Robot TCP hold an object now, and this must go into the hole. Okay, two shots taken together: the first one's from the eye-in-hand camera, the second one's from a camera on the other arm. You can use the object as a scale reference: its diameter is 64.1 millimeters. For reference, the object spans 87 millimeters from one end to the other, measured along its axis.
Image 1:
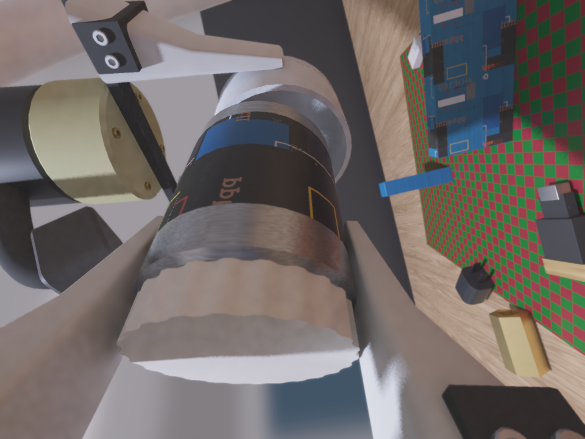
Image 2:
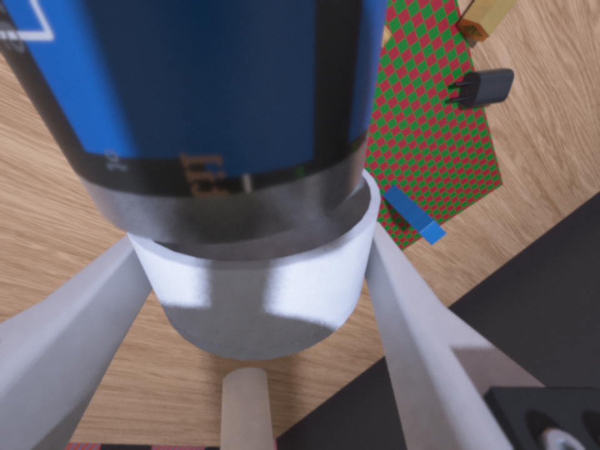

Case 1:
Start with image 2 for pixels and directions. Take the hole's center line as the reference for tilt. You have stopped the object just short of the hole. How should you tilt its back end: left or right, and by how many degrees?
Right, 2°
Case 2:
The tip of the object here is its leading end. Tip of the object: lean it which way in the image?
Left
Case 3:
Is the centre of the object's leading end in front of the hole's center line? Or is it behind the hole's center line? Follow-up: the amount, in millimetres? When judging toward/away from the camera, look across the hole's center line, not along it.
7.5 mm in front
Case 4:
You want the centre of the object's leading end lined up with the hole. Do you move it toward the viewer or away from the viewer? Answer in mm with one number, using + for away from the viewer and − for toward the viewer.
+7.5
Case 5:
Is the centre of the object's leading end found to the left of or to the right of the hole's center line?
left
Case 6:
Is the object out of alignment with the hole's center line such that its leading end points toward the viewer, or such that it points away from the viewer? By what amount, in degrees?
3 deg away
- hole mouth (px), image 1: x=281, y=157
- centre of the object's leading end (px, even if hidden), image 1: x=264, y=164
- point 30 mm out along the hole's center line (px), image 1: x=283, y=197
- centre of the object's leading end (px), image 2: x=238, y=165
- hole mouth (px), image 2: x=257, y=183
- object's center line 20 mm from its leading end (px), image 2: x=222, y=81
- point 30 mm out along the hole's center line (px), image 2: x=247, y=72
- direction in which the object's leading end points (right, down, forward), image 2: [0.02, 0.77, 0.64]
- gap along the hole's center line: 9.4 mm
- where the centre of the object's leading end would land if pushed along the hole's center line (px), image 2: x=242, y=197
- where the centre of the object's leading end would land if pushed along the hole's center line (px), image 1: x=264, y=153
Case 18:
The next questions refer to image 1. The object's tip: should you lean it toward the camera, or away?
toward
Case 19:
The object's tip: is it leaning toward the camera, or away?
away
